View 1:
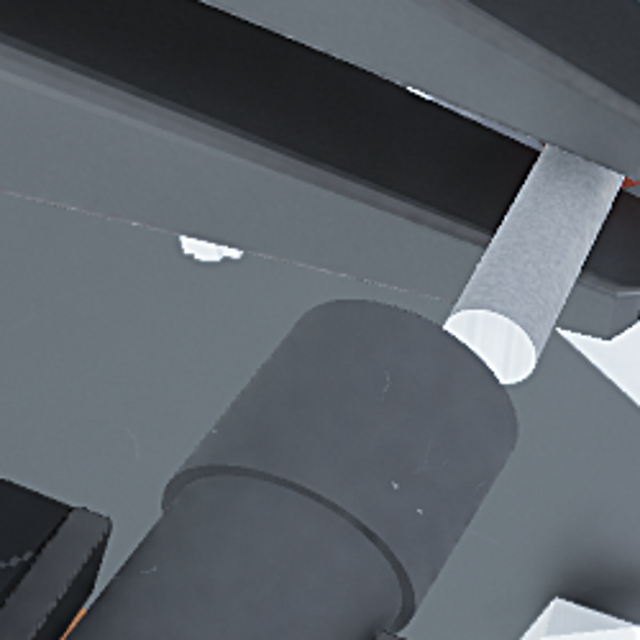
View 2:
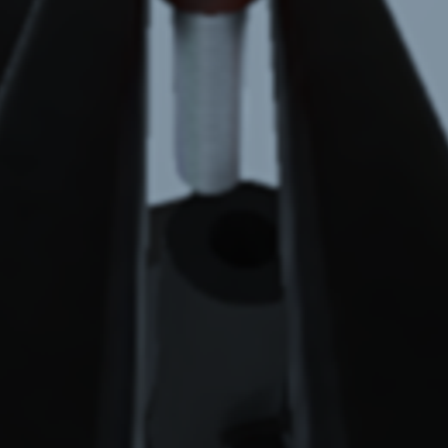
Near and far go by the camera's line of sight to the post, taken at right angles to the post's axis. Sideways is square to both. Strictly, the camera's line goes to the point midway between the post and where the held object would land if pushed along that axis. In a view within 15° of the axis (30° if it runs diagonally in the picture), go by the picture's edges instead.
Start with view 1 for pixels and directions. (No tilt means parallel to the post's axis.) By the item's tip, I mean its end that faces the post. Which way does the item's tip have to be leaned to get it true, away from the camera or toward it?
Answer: Away

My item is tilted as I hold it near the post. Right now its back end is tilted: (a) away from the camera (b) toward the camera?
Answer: a

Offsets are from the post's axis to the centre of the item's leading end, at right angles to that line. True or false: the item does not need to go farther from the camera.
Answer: False

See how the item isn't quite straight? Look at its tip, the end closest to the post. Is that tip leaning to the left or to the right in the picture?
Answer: Right

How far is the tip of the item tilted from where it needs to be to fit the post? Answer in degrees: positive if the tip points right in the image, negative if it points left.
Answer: +4°

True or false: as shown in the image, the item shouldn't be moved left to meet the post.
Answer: True

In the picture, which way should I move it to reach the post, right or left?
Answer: right

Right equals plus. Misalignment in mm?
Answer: -3.5 mm
